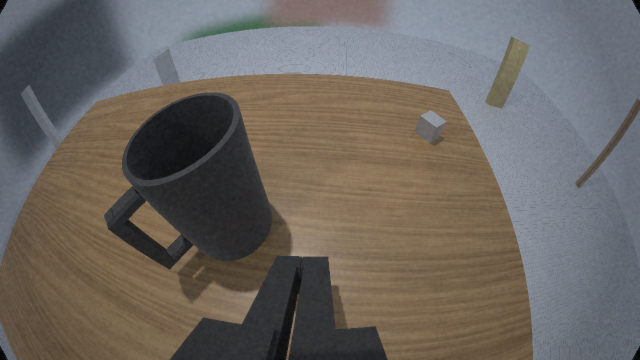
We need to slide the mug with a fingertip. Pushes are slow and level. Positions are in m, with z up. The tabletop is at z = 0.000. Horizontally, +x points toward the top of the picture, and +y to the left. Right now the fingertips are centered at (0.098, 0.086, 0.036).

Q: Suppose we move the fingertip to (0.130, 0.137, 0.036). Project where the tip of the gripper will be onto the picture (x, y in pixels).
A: (230, 218)

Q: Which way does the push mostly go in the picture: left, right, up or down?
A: left

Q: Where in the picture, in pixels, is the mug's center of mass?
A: (204, 196)

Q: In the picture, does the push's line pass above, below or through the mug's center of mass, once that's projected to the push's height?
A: Through it

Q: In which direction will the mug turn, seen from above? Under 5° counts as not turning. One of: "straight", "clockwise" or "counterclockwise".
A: straight

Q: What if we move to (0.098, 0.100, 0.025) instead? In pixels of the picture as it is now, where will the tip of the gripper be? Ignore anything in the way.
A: (282, 272)

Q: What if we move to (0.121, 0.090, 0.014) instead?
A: (300, 245)

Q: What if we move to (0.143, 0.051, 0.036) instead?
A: (357, 202)
